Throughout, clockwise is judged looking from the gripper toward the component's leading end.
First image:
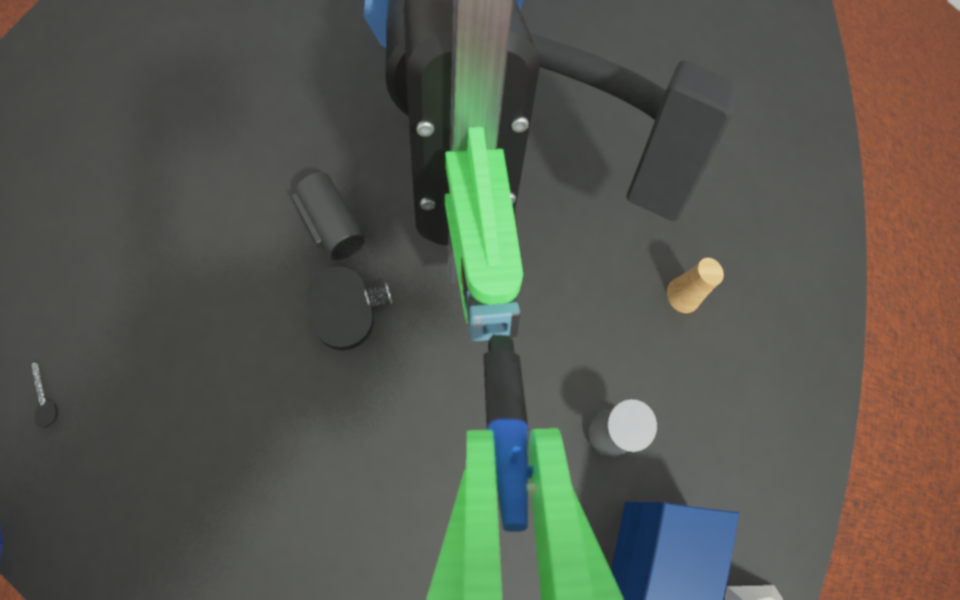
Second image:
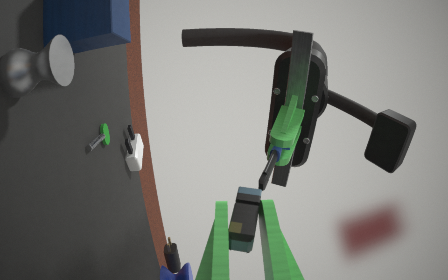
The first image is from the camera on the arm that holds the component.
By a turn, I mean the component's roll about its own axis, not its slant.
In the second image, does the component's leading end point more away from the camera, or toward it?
toward
